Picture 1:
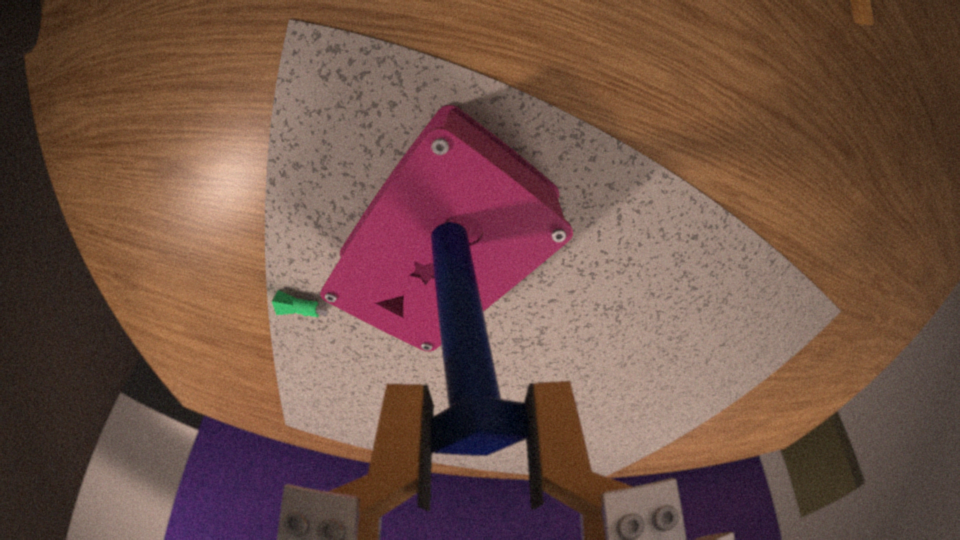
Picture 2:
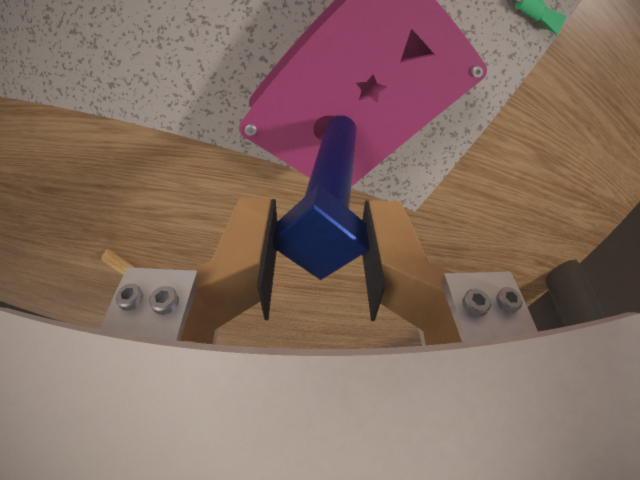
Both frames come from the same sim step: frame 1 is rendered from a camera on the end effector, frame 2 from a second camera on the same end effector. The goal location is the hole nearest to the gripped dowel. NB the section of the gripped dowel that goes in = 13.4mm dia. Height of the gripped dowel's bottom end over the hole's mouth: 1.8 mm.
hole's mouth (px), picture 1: (464, 231)
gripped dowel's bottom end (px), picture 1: (449, 236)
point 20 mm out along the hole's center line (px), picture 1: (460, 267)
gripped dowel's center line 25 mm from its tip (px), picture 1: (456, 288)
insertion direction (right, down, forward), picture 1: [0.02, -0.66, 0.75]
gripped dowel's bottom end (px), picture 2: (341, 129)
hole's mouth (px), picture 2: (328, 129)
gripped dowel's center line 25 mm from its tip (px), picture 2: (336, 154)
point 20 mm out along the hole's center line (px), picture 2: (331, 153)
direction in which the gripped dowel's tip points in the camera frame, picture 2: [0.13, -0.68, 0.72]
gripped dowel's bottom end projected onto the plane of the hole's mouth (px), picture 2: (340, 127)
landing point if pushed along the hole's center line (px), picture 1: (449, 233)
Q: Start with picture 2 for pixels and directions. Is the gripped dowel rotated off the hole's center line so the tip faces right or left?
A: right
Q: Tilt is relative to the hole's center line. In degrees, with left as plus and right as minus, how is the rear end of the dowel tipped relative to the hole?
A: +9°
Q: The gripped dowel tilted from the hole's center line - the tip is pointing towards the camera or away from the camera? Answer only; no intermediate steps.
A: away
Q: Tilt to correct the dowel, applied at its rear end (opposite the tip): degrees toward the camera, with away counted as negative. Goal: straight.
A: -8°
